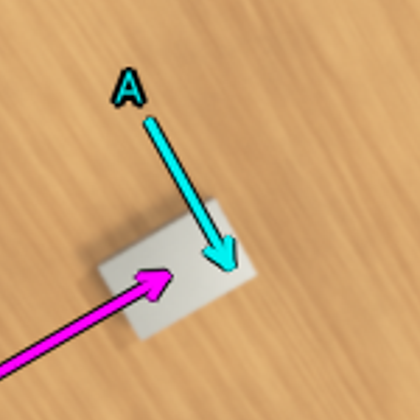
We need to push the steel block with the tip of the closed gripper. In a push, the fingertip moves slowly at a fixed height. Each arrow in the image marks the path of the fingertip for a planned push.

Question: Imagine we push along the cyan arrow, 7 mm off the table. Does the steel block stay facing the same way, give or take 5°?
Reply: No.
